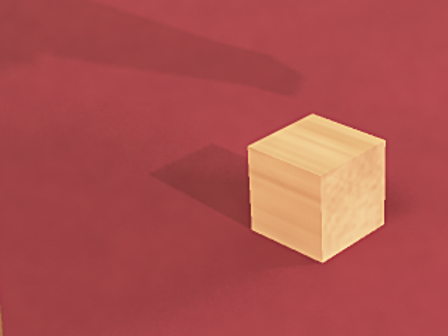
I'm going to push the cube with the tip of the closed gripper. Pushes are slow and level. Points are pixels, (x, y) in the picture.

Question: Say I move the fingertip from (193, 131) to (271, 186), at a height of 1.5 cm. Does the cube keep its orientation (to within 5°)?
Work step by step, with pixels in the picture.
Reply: In the picture, it goes mostly right.
The center of mass is at (317, 186). Projected to the push's height, it's at (317, 170).
The push's line passes below the center of mass.
Pushing right, below the center of mass, turns it counterclockwise.
Answer: No
